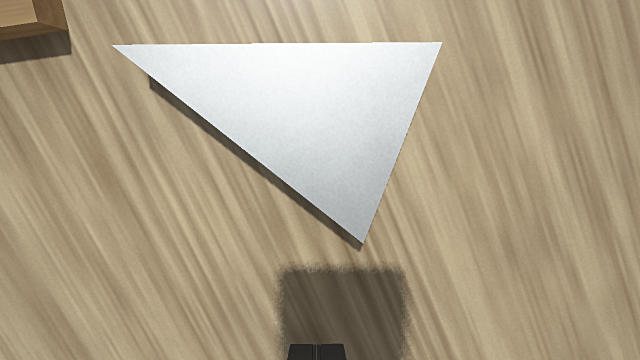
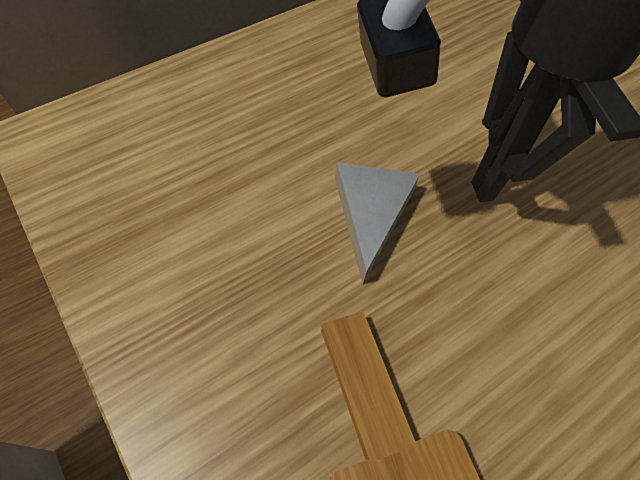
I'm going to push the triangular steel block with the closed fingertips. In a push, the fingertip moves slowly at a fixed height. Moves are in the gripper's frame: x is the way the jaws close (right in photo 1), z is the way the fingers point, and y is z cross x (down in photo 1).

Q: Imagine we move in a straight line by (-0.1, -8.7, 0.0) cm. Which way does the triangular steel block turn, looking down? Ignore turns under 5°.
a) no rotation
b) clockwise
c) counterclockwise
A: c
